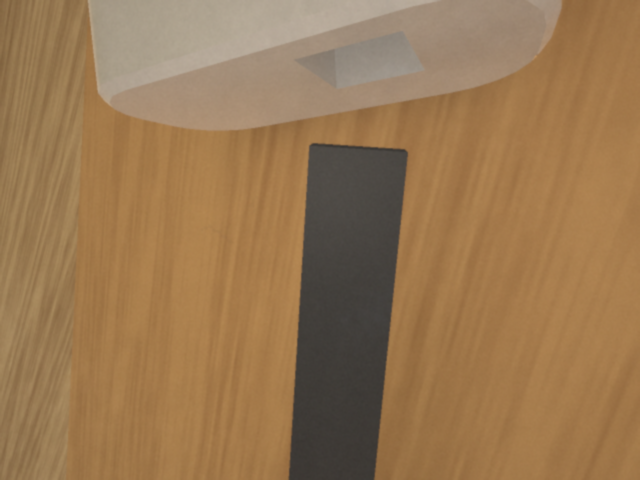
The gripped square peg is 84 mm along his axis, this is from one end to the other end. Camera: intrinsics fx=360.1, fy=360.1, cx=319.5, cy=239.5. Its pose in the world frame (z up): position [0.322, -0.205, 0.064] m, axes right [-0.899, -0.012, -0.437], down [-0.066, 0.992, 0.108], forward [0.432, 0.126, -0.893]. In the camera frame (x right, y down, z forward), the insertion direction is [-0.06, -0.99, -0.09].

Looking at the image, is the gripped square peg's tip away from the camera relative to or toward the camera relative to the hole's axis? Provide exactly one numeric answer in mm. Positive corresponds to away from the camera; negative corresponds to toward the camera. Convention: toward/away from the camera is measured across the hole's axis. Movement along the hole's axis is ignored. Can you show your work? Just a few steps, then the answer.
Tip at (355, 150), hole at (363, 65)
Gap along the axis ≈ 9.7 mm
Pushed straight in, it lands at (351, 66)
Its miss has a component of 0.3 px away from the camera
Scale that way ≈ 3.23 px/mm
Offset = 0.3 / 3.23 = 0.1 mm
=> +0.1
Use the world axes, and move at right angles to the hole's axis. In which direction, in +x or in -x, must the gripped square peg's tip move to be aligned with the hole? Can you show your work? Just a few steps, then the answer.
Move right ≈ 1.4 mm, along [-0.94, -0.07, -0.33]
Move away from the camera ≈ -0.1 mm, along [0.33, 0.02, -0.95]
x: 1.4 × -0.94 + -0.1 × 0.33 = -1.3 mm
=> -x
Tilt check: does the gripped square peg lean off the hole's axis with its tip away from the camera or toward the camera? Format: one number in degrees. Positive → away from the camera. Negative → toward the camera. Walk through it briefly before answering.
Tip at (355, 150)
30 mm back along its center line: (336, 381)
If it were straight, that would be at (366, 388)
The difference has a component of 5.3 px away from the camera
At about 3.82 px/mm, that's 5.3 / 3.82 = 1.4 mm
Its back end leans asin(1.4 / 30) = 3° that way, so its tip points toward the camera
=> -3
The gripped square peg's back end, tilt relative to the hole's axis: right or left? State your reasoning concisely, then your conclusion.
Tip at (355, 150)
30 mm back along its center line: (336, 381)
If it were straight, that would be at (366, 388)
The difference has a component of 29.9 px left
At about 7.68 px/mm, that's 29.9 / 7.68 = 3.9 mm
Its back end leans asin(3.9 / 30) = 7° that way, so its tip points right
=> Left
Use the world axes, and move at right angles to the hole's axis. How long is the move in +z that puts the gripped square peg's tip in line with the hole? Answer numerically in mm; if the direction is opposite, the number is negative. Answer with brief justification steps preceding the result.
Move right ≈ 1.4 mm, along [-0.94, -0.07, -0.33]
Move away from the camera ≈ -0.1 mm, along [0.33, 0.02, -0.95]
z: 1.4 × -0.33 + -0.1 × -0.95 = -0.4 mm
=> -0.4
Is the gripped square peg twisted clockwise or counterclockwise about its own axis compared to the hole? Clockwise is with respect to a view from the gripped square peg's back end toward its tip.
Clockwise
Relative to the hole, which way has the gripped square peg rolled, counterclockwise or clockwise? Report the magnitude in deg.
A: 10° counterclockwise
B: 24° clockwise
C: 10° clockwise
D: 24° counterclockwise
B
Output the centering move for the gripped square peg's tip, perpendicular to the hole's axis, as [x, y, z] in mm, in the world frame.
[-1.3, -0.1, -0.4]
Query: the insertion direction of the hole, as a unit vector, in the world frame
[0.08, -1.00, 0.00]
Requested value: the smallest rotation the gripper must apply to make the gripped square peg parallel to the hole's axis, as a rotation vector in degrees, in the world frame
[0, 0, 8]
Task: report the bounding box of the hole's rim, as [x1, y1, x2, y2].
[293, 30, 424, 88]
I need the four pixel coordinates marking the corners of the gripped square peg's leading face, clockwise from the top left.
(309, 142), (408, 148), (391, 156), (313, 151)
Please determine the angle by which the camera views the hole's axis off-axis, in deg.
70°
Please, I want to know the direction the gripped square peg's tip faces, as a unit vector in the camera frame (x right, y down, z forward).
[0.07, -0.99, -0.15]
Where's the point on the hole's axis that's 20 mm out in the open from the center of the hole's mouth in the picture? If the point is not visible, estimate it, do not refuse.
(370, 235)
